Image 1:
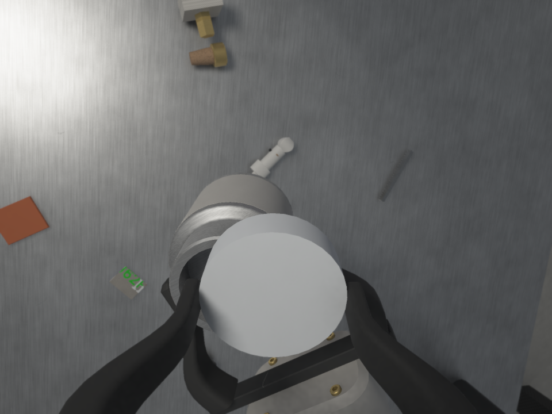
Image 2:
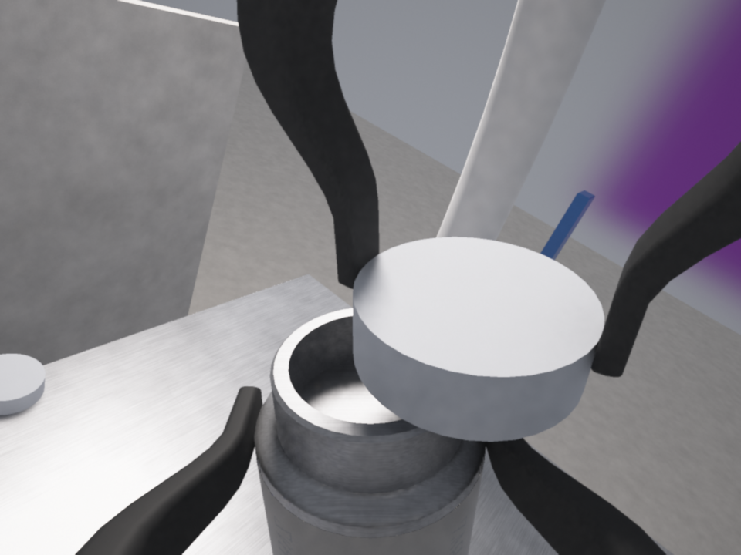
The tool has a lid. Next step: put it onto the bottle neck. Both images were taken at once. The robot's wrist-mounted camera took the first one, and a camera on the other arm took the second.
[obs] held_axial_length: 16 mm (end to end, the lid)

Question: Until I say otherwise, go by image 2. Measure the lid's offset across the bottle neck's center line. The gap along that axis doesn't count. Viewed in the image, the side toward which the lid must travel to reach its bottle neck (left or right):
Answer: Left
